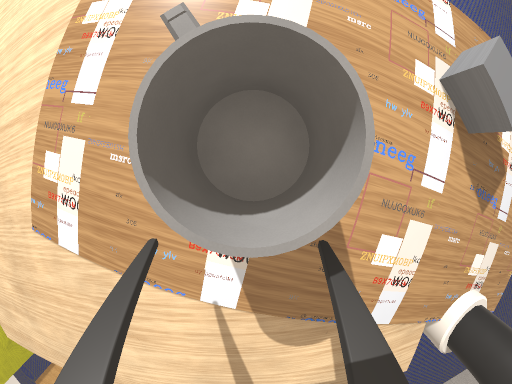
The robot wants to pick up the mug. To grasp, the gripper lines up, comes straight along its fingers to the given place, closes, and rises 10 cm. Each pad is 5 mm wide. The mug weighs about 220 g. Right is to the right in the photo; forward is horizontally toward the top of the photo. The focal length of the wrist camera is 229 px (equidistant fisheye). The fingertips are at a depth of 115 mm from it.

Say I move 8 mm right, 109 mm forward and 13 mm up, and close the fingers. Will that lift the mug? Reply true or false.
true
